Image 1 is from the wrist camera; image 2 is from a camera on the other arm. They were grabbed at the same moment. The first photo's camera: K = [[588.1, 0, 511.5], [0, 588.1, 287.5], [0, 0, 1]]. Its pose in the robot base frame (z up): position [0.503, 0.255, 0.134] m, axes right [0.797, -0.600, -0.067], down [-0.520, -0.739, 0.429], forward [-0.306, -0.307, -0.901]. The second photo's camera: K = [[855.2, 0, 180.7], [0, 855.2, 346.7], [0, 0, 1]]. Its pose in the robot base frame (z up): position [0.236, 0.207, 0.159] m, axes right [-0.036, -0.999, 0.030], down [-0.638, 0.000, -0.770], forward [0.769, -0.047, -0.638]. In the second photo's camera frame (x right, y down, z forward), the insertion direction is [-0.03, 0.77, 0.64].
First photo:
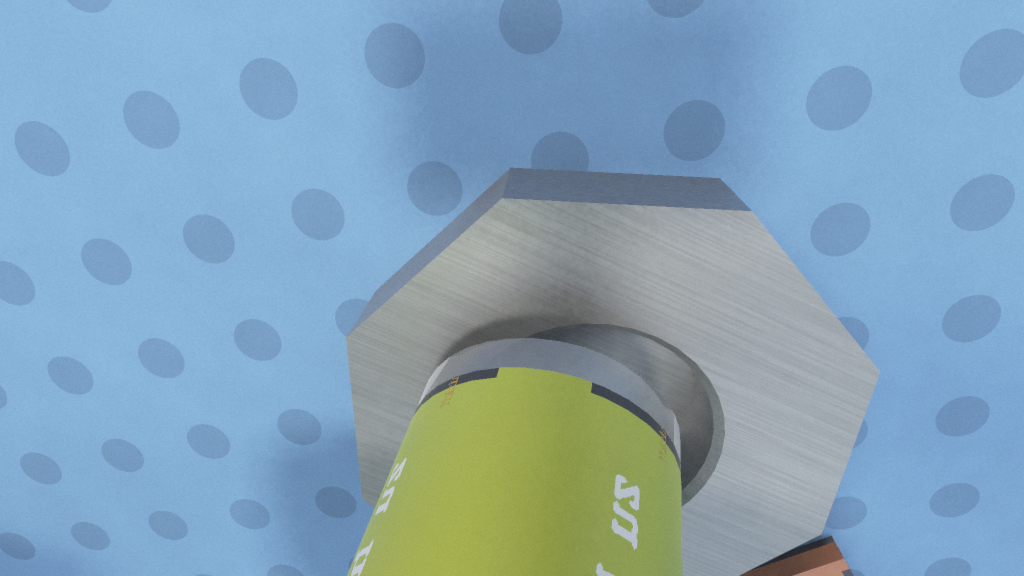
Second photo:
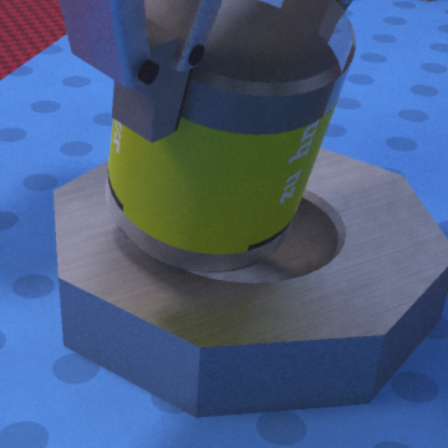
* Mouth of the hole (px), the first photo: (588, 439)
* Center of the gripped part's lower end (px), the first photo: (548, 423)
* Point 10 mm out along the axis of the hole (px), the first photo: (591, 469)
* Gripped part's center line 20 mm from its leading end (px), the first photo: (531, 507)
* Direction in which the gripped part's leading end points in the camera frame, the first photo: [0.20, -0.63, 0.75]
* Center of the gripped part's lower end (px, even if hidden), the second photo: (198, 204)
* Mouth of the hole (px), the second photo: (242, 223)
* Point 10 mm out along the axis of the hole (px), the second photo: (245, 194)
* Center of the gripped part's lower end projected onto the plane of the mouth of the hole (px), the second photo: (197, 226)
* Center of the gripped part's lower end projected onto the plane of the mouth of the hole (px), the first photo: (548, 403)

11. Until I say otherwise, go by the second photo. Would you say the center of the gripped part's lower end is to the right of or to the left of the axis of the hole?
Left

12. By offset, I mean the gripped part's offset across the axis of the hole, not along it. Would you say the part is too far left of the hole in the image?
Yes

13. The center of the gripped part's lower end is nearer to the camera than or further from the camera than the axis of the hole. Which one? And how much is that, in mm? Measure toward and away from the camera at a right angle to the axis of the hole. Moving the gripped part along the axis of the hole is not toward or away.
Nearer, 3.2 mm

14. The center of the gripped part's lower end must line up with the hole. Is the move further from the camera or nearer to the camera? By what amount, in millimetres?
Further, 3.2 mm

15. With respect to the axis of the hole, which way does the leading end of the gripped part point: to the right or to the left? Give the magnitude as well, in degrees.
Left, 8 deg

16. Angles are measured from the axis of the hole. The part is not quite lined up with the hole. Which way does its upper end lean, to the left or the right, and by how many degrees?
To the right, 8°

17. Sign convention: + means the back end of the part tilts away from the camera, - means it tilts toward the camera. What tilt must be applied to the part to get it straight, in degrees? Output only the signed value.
+14

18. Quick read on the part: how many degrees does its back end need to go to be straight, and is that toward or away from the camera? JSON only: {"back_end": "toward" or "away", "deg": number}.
{"back_end": "away", "deg": 14}

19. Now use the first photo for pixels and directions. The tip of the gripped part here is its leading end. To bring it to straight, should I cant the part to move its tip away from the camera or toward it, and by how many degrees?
Tip away from the camera, 14°

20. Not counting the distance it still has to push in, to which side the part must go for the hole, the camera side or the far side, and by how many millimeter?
To the far side, 10.5 mm.

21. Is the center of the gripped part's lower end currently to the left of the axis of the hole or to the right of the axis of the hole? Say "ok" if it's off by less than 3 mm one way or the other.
Left
